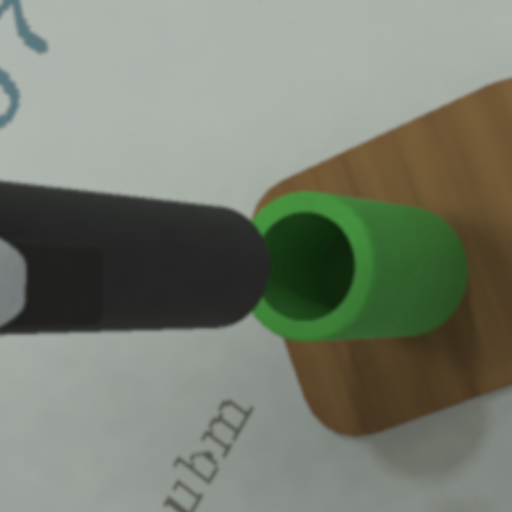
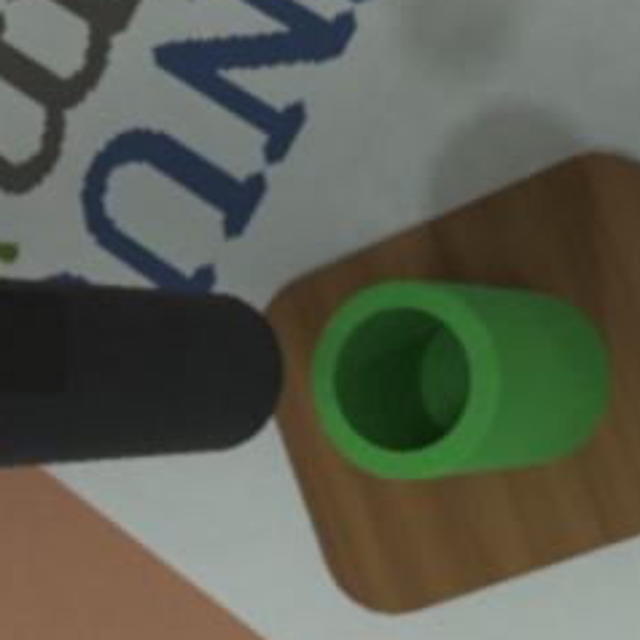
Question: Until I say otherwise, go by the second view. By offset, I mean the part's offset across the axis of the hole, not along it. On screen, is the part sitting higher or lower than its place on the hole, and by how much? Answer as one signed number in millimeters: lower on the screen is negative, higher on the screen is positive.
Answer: +1 mm

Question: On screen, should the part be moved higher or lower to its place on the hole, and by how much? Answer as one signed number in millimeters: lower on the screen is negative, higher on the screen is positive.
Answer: -1 mm

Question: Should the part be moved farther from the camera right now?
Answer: No

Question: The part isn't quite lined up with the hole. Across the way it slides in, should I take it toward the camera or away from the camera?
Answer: toward

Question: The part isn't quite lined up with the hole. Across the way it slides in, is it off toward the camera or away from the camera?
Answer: away
